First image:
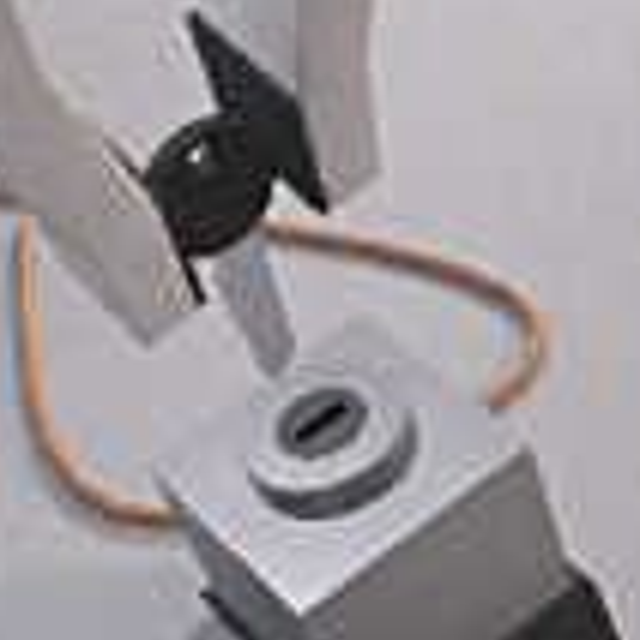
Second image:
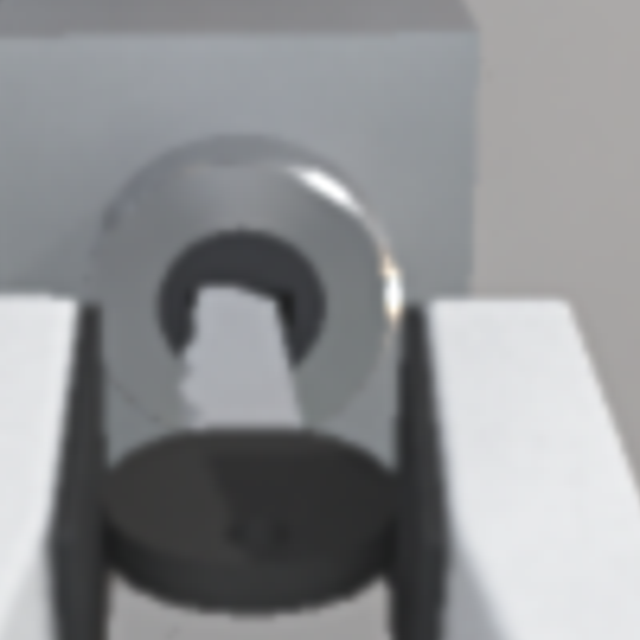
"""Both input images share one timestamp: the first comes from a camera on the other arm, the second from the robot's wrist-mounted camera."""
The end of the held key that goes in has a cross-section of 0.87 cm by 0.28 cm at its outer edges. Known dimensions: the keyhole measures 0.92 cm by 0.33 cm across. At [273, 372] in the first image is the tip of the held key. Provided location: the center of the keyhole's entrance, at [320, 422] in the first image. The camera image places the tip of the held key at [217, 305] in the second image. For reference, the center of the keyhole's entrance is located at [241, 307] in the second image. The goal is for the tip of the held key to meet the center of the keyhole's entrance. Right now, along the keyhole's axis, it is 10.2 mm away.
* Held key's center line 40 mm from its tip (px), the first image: [199, 162]
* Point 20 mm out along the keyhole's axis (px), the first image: [281, 331]
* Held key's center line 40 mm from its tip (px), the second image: [255, 548]
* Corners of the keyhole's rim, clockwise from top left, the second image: [187, 290], [294, 289], [294, 325], [188, 326]
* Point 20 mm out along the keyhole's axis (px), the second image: [245, 407]
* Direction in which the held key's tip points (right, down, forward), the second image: [-0.06, -0.34, 0.94]
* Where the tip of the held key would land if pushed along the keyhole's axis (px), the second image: [216, 259]
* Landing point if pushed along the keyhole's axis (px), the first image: [293, 417]
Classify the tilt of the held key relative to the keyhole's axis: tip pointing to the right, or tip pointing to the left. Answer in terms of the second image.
Left
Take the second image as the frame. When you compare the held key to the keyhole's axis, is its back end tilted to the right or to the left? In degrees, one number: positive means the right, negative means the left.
3
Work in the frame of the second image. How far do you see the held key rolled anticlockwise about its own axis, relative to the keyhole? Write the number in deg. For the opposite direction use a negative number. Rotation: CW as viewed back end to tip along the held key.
-1
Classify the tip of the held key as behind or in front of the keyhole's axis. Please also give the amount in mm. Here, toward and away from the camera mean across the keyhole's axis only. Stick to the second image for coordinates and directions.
In front, 5 mm
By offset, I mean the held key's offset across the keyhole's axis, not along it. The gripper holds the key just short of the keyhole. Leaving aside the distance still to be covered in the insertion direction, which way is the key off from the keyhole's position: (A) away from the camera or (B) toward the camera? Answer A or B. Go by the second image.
B
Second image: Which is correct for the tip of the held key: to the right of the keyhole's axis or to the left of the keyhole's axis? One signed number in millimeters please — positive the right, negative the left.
-2
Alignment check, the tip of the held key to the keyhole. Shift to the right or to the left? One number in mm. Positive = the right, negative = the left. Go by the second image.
2
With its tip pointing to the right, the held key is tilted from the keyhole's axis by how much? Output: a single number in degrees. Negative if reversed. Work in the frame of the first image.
-3
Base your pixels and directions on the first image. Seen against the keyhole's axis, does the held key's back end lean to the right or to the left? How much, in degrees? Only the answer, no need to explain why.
Right, 3 degrees
